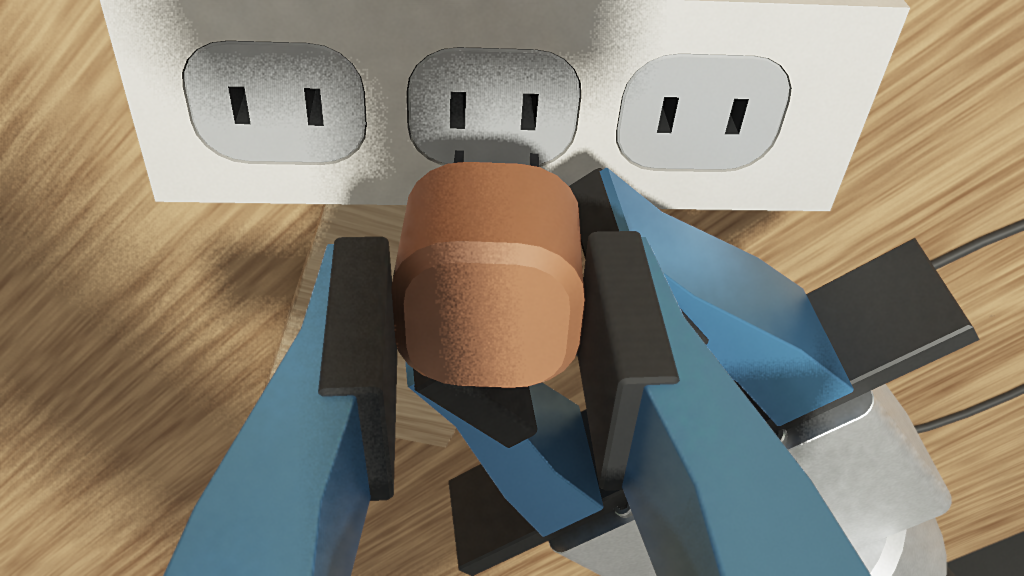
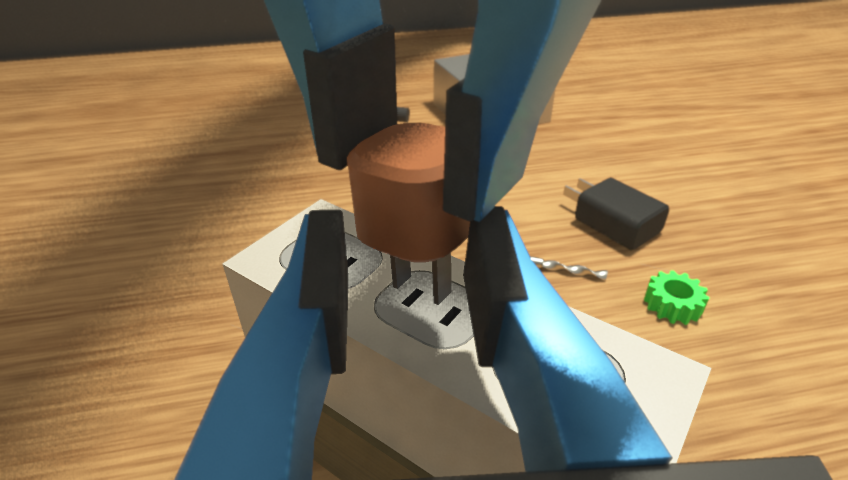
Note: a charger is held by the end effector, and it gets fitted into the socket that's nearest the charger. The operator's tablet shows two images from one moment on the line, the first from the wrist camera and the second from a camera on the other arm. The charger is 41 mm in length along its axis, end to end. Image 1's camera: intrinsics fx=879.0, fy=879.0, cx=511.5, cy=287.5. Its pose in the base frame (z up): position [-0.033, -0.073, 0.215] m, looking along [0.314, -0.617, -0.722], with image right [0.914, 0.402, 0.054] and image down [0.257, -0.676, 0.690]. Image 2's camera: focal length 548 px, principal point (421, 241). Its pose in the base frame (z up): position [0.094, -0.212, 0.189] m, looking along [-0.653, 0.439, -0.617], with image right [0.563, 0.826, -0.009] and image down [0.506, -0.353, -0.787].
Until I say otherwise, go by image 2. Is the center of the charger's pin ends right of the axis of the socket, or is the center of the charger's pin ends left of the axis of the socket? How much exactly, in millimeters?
left, 2.5 mm

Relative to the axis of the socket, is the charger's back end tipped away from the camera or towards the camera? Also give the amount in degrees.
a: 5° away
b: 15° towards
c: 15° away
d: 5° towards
a

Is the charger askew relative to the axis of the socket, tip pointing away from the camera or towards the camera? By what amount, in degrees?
towards, 5°

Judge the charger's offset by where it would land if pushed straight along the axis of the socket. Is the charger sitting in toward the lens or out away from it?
in

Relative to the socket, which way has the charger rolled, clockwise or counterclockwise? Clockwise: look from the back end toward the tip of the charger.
counterclockwise

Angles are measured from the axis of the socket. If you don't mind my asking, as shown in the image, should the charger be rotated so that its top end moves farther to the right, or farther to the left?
Its top end should move 2° farther to the right.

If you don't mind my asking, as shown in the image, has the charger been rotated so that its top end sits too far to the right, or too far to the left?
Its top end sits 2° too far to the left.

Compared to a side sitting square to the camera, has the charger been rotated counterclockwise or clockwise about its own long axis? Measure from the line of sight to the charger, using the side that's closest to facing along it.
clockwise
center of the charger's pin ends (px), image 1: (496, 166)
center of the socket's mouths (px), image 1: (493, 111)
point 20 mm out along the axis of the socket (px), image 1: (498, 179)
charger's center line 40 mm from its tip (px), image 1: (486, 324)
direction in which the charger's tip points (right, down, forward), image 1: [0.02, -0.65, 0.76]
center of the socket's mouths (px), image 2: (431, 306)
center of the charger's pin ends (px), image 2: (422, 290)
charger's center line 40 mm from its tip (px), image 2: (414, 147)
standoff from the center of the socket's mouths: 9.9 mm
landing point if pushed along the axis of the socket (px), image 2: (422, 317)
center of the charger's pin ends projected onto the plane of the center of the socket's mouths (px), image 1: (494, 134)

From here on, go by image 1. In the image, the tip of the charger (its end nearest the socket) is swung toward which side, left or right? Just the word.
right

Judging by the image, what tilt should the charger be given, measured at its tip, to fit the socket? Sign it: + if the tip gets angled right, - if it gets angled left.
-4°
